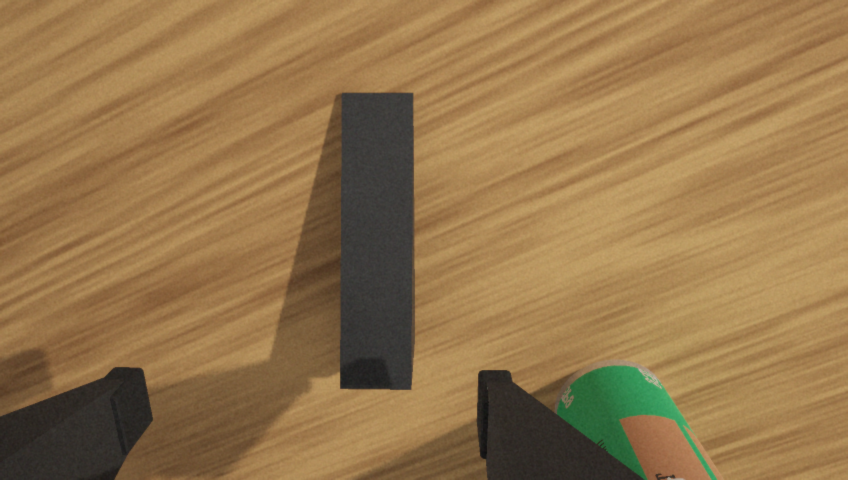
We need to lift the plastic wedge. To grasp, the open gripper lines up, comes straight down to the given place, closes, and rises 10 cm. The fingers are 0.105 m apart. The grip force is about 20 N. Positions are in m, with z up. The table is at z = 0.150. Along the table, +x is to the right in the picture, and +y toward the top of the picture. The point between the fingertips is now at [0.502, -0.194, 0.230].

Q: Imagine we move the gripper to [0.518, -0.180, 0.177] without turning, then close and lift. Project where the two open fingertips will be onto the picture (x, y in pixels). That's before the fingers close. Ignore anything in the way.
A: [246, 286] and [510, 287]

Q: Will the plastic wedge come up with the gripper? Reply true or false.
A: true
